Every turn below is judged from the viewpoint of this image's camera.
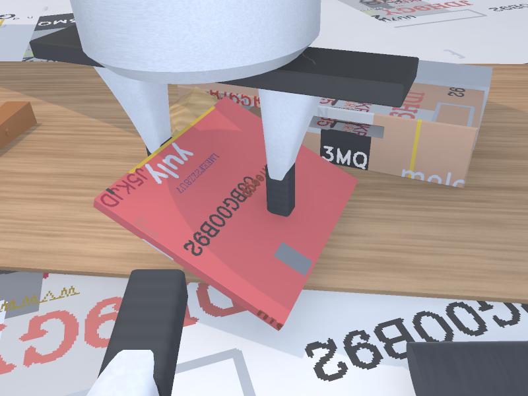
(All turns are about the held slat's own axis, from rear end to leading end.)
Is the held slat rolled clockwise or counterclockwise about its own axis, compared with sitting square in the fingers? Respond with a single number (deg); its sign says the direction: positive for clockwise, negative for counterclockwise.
26

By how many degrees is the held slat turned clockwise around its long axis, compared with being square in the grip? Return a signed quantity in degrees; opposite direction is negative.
26
